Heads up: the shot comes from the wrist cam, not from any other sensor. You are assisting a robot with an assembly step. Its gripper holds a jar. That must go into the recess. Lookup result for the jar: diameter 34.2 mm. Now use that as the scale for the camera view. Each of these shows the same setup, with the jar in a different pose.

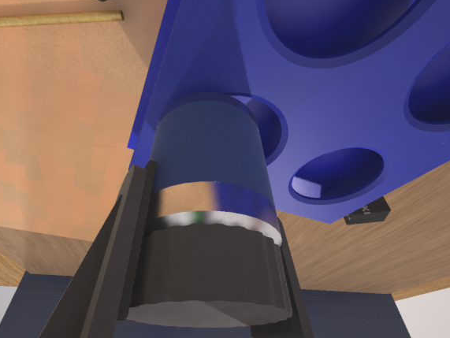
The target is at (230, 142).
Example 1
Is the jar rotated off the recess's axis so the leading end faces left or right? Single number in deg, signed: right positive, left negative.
0.0
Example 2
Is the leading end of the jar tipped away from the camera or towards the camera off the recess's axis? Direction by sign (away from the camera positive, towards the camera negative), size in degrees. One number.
0.0
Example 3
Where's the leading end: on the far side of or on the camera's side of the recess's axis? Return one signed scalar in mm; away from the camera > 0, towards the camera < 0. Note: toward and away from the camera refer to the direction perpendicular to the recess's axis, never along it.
-5.5
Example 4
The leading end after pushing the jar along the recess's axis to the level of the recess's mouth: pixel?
(207, 132)

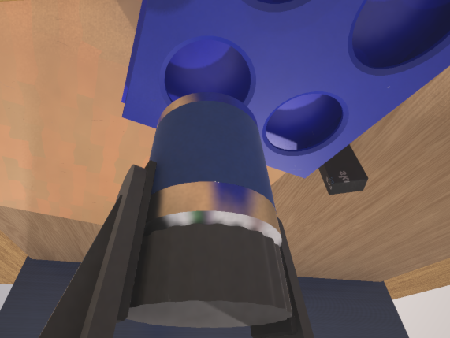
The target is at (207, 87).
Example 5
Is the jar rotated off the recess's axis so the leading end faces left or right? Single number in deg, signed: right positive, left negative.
0.0
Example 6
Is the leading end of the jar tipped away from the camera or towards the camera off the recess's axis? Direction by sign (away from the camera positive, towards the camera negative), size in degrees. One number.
0.0
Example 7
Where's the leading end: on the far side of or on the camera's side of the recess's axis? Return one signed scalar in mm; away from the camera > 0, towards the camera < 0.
0.0
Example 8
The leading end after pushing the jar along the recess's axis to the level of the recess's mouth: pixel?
(207, 87)

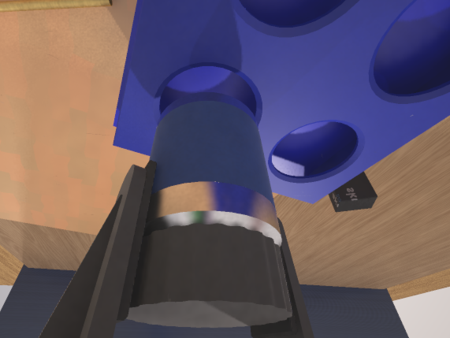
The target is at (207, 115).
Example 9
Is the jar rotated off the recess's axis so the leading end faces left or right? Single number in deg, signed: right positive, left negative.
0.0
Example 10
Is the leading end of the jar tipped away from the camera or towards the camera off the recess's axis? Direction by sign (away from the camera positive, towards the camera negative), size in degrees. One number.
0.0
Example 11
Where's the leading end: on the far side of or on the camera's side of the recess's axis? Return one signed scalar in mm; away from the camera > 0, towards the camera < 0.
-1.0
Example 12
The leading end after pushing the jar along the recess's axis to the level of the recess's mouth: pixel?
(207, 113)

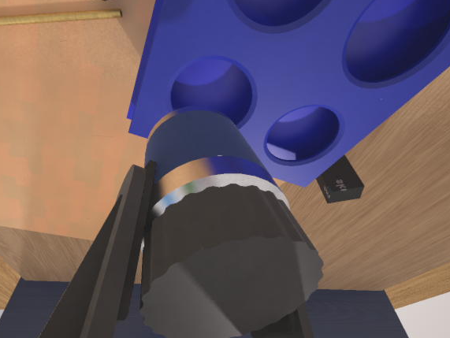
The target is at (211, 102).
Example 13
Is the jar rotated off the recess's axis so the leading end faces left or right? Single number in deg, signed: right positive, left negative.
-8.9
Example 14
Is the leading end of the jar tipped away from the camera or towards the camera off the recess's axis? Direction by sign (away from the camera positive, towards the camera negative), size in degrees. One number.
+12.5
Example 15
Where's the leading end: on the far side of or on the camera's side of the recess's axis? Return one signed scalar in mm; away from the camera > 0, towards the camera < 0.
+1.4
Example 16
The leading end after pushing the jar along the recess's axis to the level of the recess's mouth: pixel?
(194, 105)

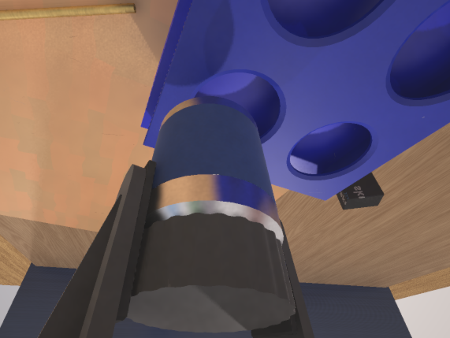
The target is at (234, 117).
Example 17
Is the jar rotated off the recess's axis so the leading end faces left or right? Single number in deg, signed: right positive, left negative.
-0.1
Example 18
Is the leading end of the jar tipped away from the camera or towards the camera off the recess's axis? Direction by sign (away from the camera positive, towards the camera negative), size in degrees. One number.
+4.8
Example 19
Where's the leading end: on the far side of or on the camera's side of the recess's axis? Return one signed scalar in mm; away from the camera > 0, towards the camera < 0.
-4.7
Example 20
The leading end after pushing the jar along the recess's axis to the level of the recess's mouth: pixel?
(208, 110)

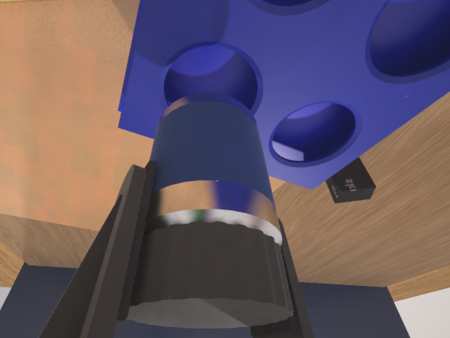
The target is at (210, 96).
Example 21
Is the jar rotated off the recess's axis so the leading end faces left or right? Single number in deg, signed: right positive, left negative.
-0.1
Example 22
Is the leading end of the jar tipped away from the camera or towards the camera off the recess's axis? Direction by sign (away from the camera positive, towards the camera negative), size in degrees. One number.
+0.4
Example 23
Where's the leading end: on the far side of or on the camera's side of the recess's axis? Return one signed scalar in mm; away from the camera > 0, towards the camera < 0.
+2.4
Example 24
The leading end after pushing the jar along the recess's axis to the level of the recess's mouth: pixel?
(207, 101)

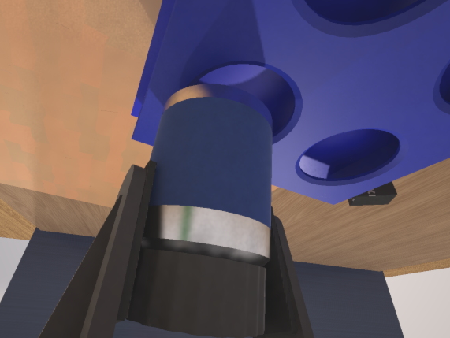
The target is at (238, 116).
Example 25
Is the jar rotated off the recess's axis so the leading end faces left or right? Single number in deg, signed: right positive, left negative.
+4.3
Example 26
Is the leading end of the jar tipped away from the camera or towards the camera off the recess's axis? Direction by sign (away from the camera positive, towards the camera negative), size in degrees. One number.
-7.6
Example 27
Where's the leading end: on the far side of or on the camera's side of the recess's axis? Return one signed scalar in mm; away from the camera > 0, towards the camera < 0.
-3.4
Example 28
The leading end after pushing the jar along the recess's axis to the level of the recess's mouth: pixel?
(217, 108)

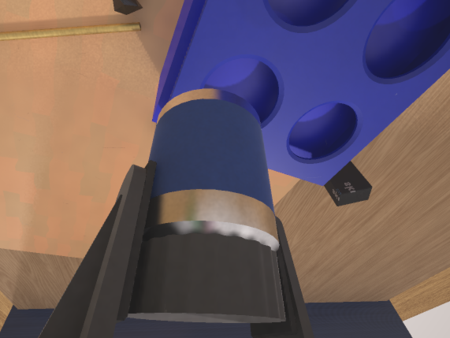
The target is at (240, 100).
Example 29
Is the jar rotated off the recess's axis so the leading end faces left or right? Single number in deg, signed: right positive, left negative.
+9.7
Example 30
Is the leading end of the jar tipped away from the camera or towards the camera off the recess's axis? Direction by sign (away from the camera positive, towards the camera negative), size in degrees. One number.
-10.0
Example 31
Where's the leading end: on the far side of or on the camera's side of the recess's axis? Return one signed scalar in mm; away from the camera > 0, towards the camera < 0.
-12.3
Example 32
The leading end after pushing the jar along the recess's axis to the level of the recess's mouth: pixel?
(202, 87)
